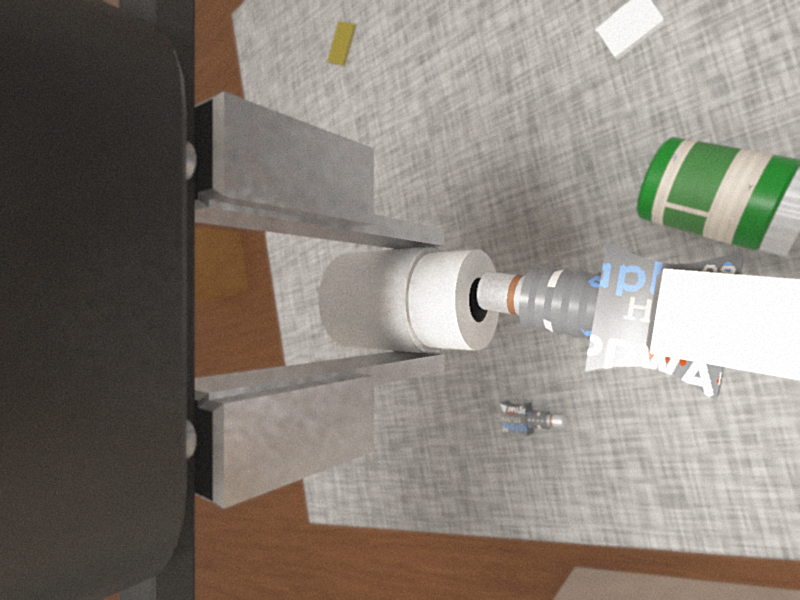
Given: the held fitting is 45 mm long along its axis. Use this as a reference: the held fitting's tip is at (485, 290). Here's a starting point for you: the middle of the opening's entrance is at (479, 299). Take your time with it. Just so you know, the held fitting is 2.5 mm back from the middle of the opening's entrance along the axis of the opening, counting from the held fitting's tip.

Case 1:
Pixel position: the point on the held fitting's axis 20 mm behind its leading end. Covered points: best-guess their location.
(577, 303)
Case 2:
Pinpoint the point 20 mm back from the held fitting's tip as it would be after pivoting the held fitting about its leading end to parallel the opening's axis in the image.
(579, 289)
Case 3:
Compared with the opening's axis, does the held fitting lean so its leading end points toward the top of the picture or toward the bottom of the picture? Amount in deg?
up, 8°
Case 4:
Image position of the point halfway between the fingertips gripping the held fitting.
(660, 312)
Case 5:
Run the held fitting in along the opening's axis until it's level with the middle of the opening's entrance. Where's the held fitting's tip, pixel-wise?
(475, 290)
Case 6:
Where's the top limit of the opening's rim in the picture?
(479, 278)
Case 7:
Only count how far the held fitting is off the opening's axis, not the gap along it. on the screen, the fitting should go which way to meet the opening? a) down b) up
a
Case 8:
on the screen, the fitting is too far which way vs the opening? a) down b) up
b
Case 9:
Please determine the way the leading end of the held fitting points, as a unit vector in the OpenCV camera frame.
[-0.80, -0.14, 0.59]
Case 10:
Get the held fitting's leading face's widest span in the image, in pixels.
36 px
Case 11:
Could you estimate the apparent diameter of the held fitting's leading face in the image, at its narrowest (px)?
16 px
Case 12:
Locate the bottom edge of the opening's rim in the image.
(479, 320)
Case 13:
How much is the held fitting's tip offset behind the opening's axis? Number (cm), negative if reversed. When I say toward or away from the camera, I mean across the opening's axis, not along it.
-0.18
